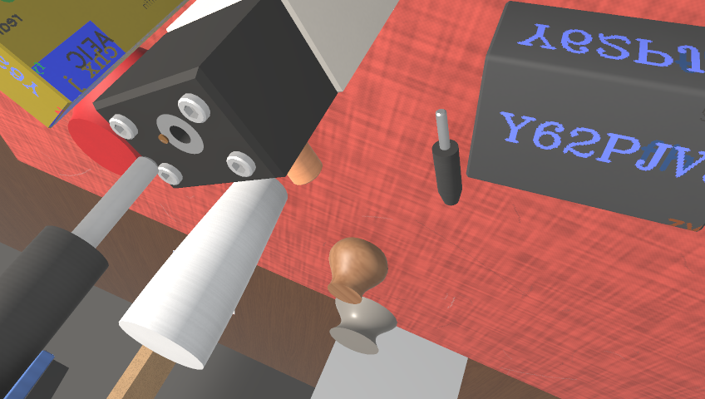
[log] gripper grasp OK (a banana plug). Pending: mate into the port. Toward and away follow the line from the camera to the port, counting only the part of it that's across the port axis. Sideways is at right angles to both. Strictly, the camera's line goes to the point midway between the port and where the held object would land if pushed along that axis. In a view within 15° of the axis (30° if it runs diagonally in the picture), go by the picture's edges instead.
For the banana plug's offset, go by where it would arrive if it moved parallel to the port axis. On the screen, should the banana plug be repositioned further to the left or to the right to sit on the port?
It should be repositioned further to the right.

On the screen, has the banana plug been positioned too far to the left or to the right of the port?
It has been positioned too far to the left.
